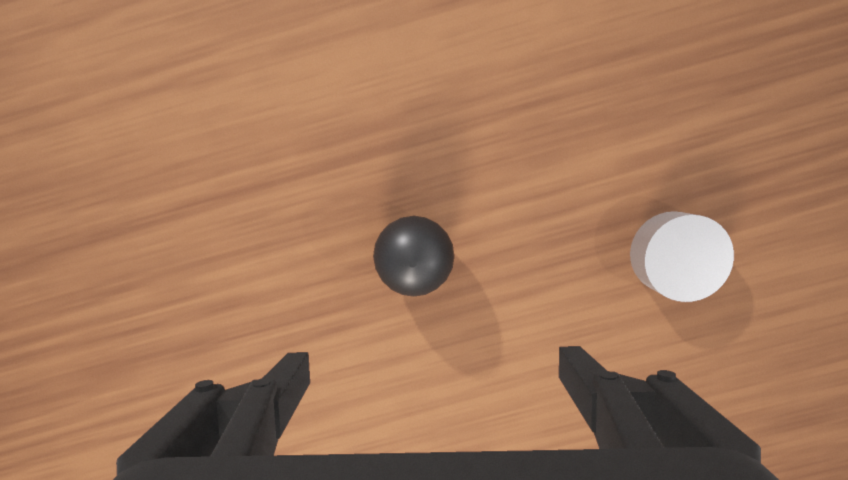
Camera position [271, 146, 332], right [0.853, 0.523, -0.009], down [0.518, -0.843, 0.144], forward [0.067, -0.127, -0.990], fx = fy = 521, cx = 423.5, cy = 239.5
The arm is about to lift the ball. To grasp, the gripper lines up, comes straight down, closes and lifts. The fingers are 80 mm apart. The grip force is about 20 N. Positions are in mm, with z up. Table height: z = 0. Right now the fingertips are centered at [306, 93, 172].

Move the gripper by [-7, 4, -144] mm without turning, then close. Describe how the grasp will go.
It's held firmly, and lifts cleanly.
